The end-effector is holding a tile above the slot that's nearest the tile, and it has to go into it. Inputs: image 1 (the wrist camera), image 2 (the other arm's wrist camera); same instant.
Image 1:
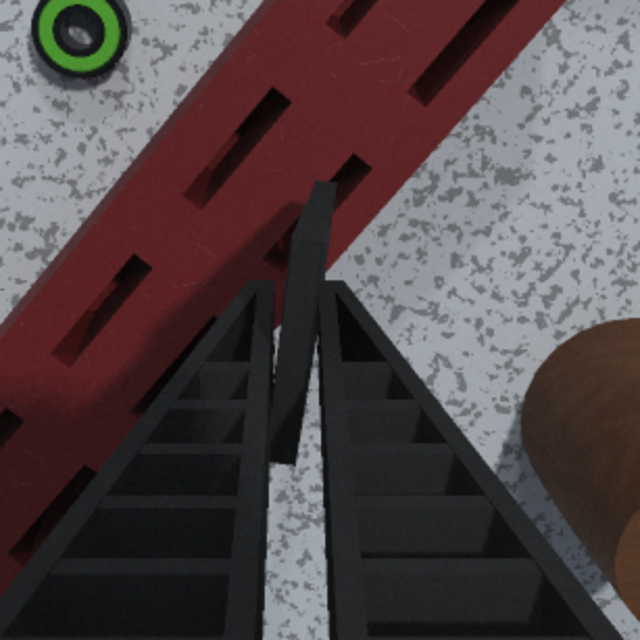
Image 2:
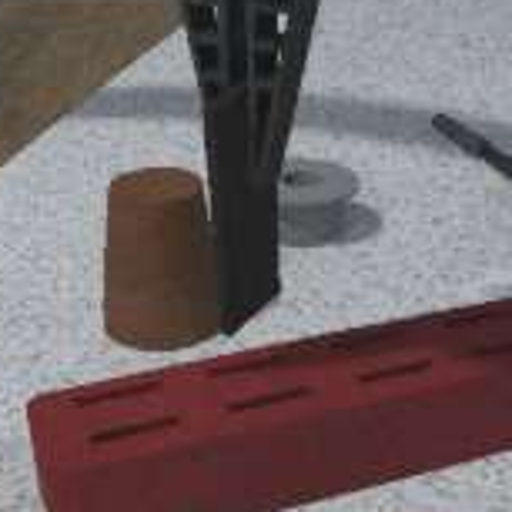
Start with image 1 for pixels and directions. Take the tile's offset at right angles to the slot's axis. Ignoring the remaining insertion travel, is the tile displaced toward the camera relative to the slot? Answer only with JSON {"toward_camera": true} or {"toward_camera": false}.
{"toward_camera": false}

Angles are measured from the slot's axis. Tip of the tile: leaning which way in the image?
Right

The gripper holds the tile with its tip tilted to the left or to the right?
The tip is tilted to the right.
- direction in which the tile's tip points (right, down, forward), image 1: [0.05, -0.12, 0.99]
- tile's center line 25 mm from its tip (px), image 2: (247, 242)
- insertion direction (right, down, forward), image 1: [0.00, -0.29, 0.96]
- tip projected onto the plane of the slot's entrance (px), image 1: (315, 224)
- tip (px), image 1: (317, 254)
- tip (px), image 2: (251, 313)

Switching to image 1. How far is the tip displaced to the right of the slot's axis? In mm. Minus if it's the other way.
0
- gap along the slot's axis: 17 mm

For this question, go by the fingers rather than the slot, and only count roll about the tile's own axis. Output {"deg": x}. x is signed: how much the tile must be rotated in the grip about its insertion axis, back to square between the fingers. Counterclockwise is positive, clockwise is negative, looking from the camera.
{"deg": 7}
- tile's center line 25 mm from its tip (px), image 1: (311, 280)

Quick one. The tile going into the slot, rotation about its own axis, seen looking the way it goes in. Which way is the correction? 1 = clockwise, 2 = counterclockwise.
1

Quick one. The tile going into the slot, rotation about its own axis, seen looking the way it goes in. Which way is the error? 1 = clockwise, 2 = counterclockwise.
2
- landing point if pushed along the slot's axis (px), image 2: (251, 362)
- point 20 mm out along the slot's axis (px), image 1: (318, 248)

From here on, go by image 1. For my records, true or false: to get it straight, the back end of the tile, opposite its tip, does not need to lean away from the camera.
False

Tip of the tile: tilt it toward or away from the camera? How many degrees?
Toward, 10°
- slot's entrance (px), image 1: (316, 213)
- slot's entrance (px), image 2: (247, 365)
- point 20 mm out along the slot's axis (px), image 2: (247, 306)

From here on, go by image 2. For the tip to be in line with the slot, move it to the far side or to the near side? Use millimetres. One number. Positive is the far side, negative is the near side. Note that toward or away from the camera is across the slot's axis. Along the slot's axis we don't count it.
-2

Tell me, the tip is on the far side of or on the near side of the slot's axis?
far side

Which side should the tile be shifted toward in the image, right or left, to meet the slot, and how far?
Left, 1 mm
